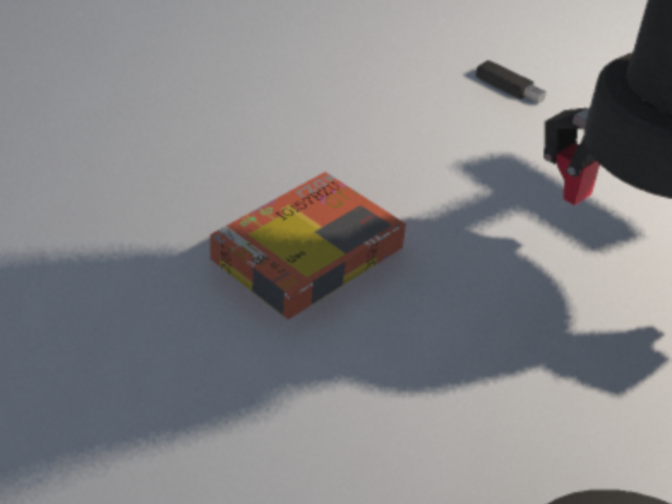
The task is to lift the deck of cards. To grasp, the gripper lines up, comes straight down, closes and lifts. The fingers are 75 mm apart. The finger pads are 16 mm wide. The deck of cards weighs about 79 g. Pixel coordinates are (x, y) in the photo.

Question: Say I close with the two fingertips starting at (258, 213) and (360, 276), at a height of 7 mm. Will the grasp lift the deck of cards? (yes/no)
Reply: yes
